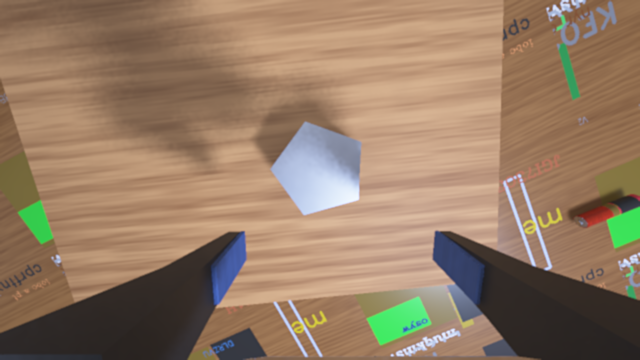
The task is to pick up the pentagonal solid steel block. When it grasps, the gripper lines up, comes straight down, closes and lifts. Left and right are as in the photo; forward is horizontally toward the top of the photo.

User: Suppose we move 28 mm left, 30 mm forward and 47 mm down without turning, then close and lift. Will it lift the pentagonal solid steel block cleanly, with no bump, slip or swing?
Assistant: Yes.
